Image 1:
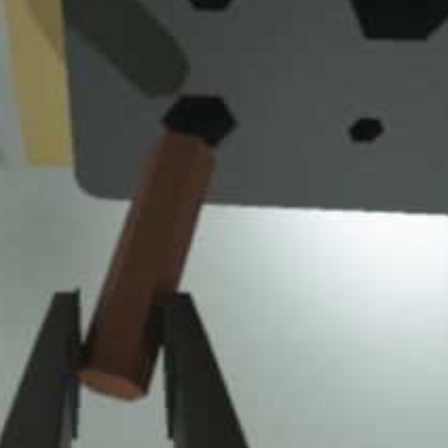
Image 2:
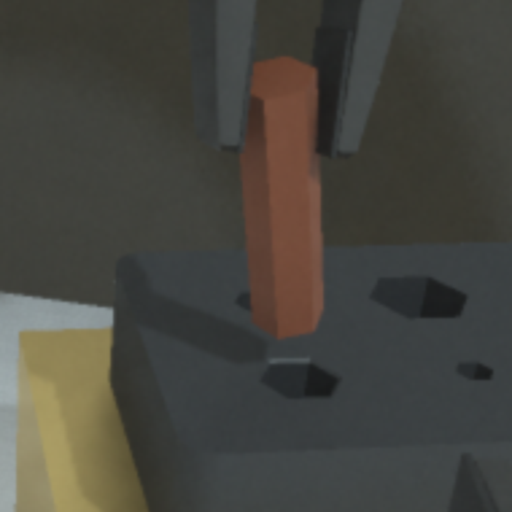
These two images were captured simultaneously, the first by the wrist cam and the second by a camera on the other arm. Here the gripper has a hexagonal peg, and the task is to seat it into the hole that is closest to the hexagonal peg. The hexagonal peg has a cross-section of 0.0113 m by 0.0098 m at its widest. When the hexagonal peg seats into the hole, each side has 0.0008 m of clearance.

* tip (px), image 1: (182, 152)
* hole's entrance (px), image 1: (198, 122)
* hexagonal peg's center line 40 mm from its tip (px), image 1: (114, 369)
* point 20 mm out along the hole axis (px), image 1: (197, 204)
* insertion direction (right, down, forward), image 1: [0.08, -0.78, 0.62]
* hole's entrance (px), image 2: (299, 377)
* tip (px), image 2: (287, 315)
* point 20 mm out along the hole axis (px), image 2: (316, 265)
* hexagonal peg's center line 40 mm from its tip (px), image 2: (276, 94)
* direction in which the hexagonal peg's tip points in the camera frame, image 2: [0.17, 0.70, 0.69]
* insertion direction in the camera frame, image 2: [-0.02, 0.84, 0.54]
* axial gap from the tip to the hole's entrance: 10.2 mm
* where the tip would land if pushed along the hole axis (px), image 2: (280, 371)
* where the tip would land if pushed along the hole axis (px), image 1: (184, 113)
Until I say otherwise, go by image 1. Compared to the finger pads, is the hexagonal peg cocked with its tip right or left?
right
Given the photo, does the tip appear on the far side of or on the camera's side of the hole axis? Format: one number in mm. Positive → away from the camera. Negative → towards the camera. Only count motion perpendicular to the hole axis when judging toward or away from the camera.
-2.2
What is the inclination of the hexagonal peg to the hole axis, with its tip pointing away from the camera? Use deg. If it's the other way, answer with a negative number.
-10
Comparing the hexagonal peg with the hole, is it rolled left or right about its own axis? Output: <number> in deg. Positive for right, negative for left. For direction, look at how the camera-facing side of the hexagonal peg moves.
0
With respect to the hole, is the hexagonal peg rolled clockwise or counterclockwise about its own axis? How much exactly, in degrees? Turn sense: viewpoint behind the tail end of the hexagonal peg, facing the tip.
0°
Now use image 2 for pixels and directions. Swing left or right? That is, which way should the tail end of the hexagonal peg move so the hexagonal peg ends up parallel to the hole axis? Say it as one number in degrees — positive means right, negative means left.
8
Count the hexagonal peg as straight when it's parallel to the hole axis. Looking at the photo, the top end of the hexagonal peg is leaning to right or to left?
left
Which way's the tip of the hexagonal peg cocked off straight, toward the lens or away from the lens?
Away
